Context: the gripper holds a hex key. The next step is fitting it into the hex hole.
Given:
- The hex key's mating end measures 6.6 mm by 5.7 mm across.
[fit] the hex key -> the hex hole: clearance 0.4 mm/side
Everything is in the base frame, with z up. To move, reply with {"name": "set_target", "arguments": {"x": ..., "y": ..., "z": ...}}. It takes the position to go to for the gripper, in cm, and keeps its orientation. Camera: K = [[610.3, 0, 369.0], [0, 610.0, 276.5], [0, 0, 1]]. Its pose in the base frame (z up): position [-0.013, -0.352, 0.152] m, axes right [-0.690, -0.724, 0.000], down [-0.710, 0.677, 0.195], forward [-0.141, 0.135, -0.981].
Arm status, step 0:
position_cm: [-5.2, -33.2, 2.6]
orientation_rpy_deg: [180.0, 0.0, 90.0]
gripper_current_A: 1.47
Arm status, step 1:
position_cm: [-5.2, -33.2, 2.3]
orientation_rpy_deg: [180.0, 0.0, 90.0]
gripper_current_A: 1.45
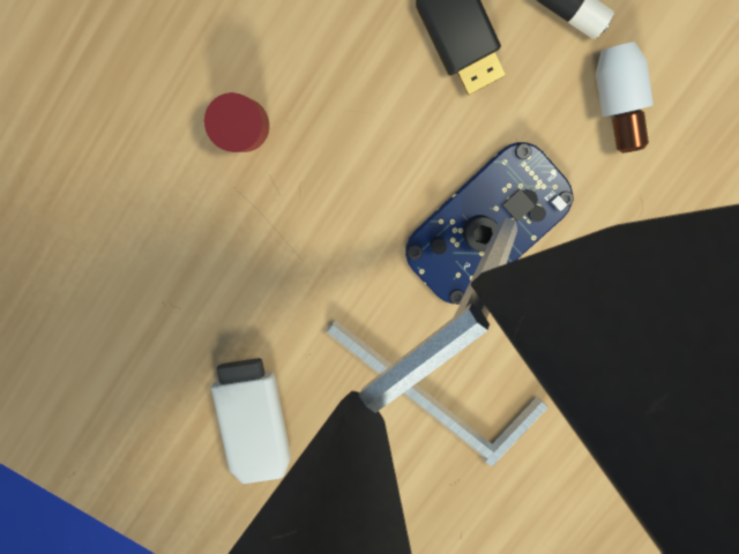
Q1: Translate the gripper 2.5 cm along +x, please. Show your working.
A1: Now at [-5.2, -33.2, 2.3]
Move by [2.5, 0.0, 0.0]
x: -5.2 + 2.5 = -2.7
y: -33.2 + 0.0 = -33.2
z: 2.3 + 0.0 = 2.3
Final answer: {"name": "set_target", "arguments": {"x": -2.7, "y": -33.2, "z": 2.3}}
